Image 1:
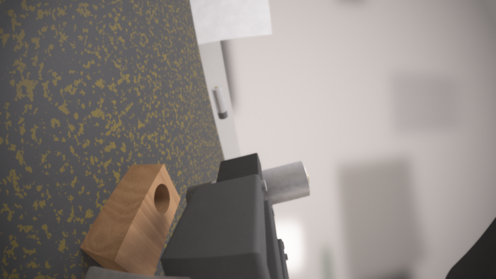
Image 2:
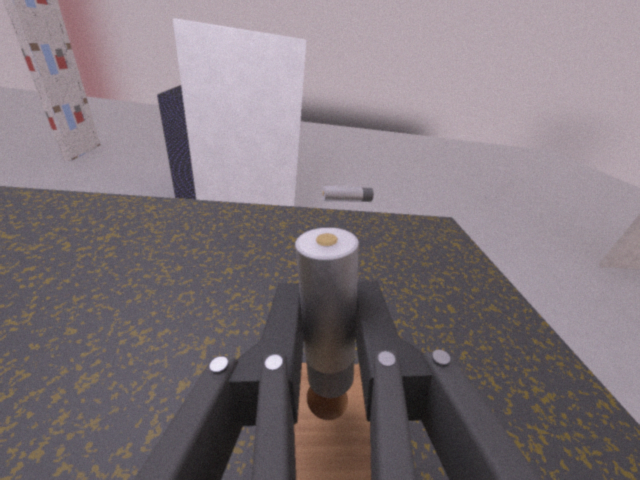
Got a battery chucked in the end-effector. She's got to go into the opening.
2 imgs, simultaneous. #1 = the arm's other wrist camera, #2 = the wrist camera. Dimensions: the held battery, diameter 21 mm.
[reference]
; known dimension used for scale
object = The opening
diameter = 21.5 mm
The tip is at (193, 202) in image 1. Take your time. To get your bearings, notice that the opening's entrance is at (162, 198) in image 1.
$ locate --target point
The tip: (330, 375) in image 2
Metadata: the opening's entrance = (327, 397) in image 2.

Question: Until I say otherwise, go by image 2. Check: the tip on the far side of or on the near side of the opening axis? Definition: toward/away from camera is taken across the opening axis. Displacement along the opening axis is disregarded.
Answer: Near side

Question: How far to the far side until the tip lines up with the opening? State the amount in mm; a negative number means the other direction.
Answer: 3.9

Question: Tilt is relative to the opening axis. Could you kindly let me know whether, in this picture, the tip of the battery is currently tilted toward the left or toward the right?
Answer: The tip is tilted toward the right.

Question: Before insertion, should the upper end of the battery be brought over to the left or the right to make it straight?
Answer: right

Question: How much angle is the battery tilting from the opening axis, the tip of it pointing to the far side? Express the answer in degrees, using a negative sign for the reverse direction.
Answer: -2

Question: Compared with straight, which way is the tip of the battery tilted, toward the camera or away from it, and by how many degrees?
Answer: Toward the camera, 2°
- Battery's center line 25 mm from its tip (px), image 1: (230, 195)
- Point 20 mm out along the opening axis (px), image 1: (188, 199)
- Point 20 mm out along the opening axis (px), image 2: (332, 375)
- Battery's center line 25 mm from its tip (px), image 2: (329, 336)
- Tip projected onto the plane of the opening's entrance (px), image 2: (323, 404)
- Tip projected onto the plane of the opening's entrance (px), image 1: (159, 200)

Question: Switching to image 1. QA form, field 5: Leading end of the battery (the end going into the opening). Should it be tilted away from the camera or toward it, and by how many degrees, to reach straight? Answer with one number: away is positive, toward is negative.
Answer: -3°

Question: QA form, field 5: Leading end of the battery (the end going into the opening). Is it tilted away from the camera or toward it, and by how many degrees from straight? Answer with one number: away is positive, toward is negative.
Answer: 3°
